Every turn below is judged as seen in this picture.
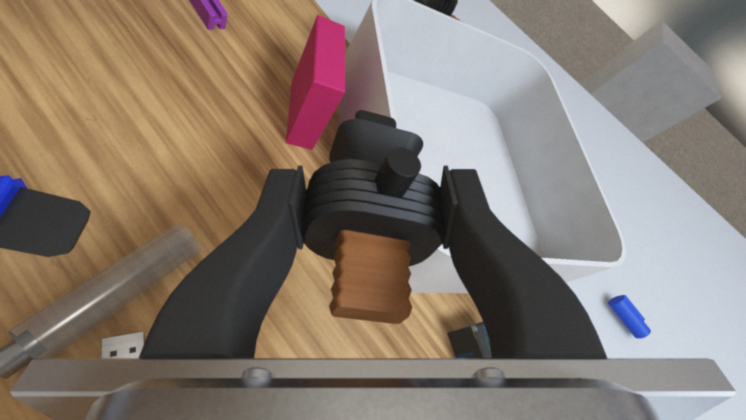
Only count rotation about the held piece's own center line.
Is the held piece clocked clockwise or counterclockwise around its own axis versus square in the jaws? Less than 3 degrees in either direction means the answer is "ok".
Clockwise

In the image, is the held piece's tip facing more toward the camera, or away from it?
Away

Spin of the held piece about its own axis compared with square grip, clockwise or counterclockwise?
Clockwise
